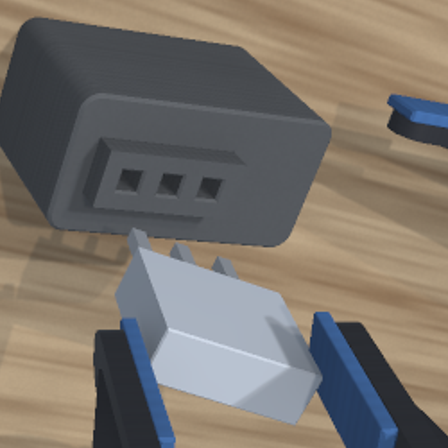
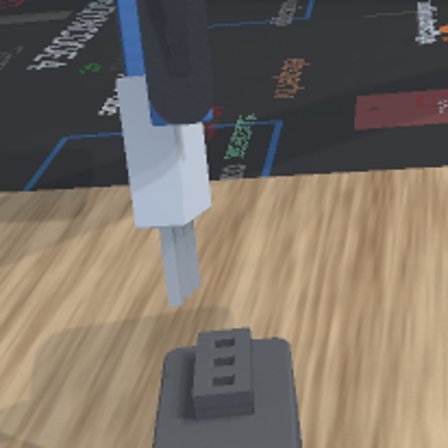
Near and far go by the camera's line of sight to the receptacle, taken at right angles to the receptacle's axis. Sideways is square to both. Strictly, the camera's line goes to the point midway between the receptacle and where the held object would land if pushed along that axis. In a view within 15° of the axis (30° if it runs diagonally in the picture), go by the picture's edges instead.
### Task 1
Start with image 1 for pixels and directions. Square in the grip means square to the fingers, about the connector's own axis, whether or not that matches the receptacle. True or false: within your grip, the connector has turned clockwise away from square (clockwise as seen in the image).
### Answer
True
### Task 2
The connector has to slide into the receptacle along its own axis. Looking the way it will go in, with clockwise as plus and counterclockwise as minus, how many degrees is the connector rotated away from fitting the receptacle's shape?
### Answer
+7°
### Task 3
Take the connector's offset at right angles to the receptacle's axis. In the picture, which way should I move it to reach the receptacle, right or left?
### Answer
right
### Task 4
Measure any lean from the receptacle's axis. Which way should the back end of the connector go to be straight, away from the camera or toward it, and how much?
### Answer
Away from the camera, 11 degrees.
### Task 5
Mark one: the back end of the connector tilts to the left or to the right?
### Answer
left
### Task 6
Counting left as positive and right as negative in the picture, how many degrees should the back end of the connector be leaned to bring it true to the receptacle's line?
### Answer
-7°
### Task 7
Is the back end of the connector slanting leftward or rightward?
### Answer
It slants leftward.
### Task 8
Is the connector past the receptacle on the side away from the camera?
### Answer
Yes
